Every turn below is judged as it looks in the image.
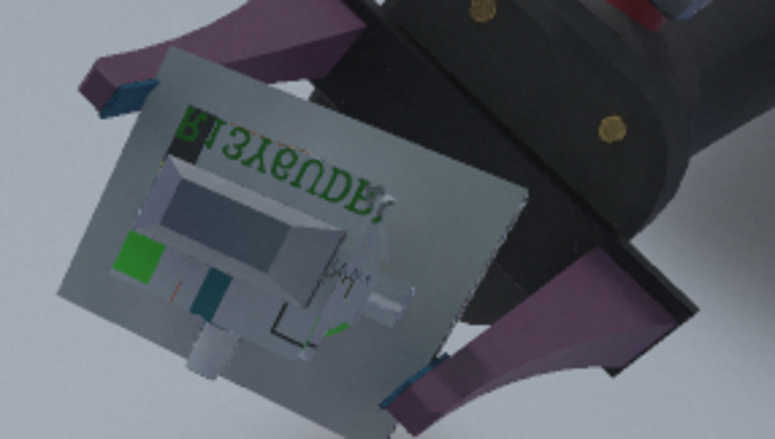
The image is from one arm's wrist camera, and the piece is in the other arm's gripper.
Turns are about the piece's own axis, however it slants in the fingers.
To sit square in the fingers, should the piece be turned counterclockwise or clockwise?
Clockwise

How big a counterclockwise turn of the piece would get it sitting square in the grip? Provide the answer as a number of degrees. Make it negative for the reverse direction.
-20

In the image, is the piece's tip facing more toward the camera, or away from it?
Toward
